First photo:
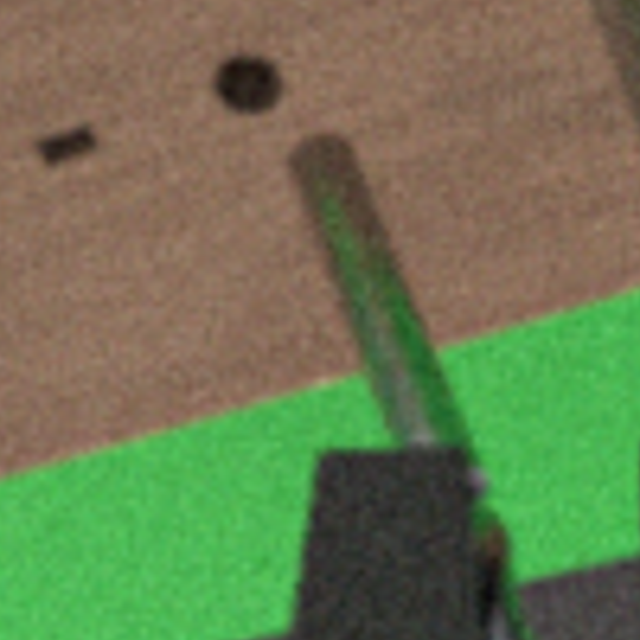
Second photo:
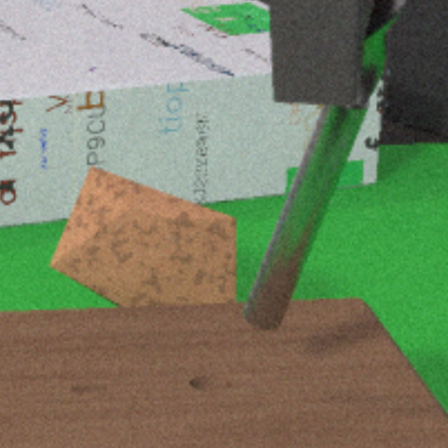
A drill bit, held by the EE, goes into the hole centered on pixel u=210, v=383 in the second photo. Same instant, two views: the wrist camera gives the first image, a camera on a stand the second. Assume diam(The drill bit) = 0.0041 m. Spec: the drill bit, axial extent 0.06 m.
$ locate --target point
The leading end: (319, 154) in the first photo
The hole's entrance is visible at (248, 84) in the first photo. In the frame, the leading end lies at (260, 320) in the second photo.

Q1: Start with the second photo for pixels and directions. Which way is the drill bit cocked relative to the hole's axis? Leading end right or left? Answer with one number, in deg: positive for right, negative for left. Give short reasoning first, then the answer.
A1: Leading end at (260, 320)
30 mm back along its center line: (360, 68)
If it were straight, that would be at (274, 31)
The difference has a component of 86.0 px right
At about 10.63 px/mm, that's 86.0 / 10.63 = 8.1 mm
Its rear end leans asin(8.1 / 30) = 16° that way, so its leading end points left
So: -16
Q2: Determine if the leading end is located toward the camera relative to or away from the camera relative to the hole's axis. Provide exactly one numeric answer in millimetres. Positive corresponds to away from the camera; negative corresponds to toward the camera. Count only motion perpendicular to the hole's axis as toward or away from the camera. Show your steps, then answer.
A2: The second photo: leading end at (260, 320), hole at (210, 383)
The first photo: leading end at (319, 154), hole at (248, 84)
Let g be the gap along the axis, d the offset away from the second photo's camera, and s the offset to the right in the second photo
s ≈ 4.8 mm
In the second photo it looks 6.6 mm out along the axis: 0.93 g + 0.38 d = 6.6
In the first photo it looks 3.3 mm out along the axis: 0.52 g - 0.8 d - 0.3 s = 3.3
Solving: g = 7.5 mm, d = -1.0 mm
So: -1.0
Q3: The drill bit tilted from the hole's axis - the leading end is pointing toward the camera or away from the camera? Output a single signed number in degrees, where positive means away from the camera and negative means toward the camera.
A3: 13
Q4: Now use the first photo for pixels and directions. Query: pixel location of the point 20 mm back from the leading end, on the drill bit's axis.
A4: (414, 399)
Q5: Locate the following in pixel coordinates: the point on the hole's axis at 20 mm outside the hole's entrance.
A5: (216, 271)
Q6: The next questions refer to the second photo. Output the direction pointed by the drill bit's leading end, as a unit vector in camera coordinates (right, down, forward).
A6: [-0.21, 0.75, 0.62]
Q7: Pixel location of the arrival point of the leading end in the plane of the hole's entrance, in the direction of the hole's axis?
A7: (257, 389)
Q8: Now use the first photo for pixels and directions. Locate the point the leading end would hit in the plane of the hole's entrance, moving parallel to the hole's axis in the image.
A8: (327, 89)
